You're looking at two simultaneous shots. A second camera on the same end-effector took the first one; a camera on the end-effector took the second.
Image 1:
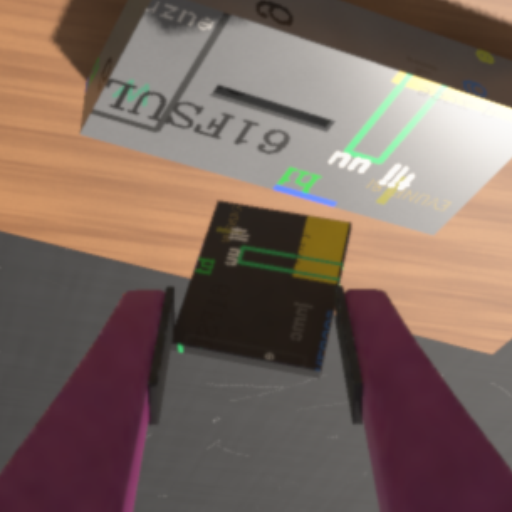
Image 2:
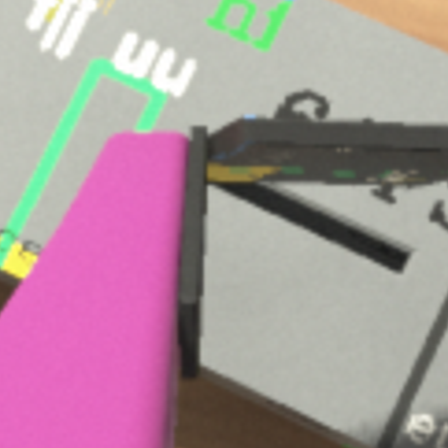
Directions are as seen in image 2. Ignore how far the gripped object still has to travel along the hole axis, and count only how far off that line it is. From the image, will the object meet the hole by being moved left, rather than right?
No

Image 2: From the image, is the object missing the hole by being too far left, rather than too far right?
Yes

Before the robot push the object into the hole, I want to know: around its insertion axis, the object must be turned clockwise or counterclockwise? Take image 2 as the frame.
Clockwise

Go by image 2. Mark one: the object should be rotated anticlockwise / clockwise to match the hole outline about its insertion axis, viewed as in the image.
clockwise

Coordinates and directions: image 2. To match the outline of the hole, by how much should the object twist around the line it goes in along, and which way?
Clockwise, 26°.

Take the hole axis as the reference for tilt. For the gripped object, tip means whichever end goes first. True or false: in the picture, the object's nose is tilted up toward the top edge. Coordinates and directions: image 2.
True

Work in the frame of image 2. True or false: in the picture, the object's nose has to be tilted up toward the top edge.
False

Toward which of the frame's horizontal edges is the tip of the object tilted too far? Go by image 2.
Toward the top edge

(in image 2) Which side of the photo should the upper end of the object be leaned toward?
The left.

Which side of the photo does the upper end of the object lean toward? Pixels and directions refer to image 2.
The right.

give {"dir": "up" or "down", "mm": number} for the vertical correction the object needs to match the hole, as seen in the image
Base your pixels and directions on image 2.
{"dir": "up", "mm": 1.0}

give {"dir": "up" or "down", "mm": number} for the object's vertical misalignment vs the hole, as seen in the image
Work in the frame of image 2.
{"dir": "down", "mm": 1.0}

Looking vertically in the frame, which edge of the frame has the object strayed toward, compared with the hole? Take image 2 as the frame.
The bottom edge
